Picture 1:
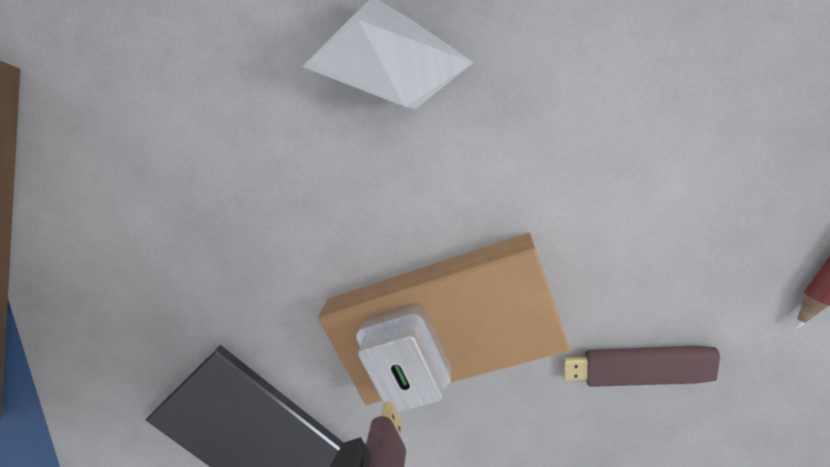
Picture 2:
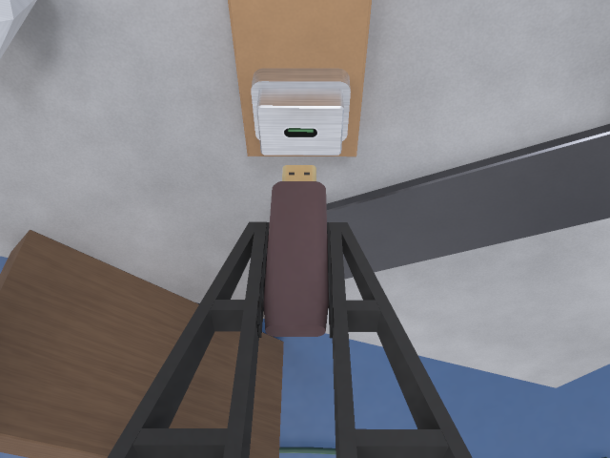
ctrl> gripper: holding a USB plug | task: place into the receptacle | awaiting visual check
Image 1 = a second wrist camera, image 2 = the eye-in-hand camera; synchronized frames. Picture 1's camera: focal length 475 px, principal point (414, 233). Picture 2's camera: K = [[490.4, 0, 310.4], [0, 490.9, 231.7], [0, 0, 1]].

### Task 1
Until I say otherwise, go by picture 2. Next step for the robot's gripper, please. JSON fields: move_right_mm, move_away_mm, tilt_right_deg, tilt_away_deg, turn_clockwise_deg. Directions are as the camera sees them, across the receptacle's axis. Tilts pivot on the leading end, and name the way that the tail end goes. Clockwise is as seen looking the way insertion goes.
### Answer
{"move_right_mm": 0.1, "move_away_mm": -0.1, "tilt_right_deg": 0, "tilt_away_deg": 0, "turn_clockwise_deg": 0}
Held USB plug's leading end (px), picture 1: (393, 413)
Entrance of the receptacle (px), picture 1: (400, 377)
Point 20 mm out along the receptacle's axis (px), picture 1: (389, 434)
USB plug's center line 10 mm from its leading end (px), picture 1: (387, 446)
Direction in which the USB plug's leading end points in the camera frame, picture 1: [0.09, -0.38, 0.92]
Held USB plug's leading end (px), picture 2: (299, 168)
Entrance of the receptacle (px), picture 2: (300, 132)
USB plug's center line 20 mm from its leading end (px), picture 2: (298, 230)
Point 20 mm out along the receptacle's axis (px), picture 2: (299, 186)
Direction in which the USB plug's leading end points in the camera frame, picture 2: [0.00, -0.77, 0.64]
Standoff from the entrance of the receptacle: 13.5 mm
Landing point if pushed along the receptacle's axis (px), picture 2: (300, 132)
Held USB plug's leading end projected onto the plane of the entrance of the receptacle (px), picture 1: (400, 377)
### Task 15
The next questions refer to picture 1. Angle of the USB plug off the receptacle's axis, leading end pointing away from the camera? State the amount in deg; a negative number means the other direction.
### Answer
0
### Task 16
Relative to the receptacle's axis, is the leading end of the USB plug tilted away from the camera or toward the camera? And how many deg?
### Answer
0°
